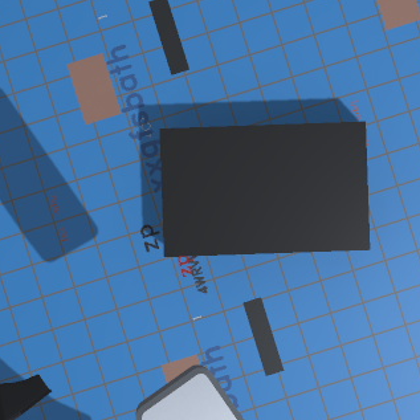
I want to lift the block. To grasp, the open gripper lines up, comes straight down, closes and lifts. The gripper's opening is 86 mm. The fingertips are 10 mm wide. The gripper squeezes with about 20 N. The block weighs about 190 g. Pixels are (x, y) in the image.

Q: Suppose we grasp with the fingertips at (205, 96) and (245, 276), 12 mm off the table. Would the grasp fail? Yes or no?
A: No
